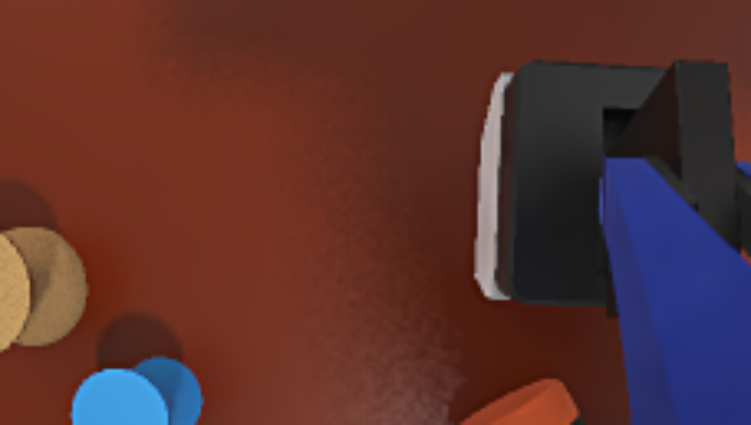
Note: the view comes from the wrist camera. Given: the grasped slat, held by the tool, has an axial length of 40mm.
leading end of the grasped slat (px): (625, 237)
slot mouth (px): (626, 190)
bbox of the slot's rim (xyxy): [597, 106, 655, 274]
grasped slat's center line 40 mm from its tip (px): (708, 161)
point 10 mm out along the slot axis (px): (642, 187)
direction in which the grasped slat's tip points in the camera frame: [-0.07, 0.38, 0.92]
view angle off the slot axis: 14.0 deg

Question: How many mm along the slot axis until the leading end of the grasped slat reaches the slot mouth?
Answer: Hard to tell from nearly end-on: probably 2 to 20 mm. A side view would settle it.
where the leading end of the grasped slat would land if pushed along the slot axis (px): (608, 237)

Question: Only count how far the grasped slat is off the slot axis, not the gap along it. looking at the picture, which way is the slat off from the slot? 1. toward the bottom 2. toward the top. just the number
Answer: 1

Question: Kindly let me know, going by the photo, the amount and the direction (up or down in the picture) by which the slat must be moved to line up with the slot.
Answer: Up, 7.7 mm

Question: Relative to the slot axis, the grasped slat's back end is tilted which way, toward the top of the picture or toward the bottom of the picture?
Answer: up

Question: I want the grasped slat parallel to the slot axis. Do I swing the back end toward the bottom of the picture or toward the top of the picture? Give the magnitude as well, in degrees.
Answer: down, 12.5 deg

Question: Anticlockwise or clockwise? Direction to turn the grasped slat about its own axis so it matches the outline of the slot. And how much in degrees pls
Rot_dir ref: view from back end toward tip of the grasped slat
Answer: clockwise, 0.4 deg
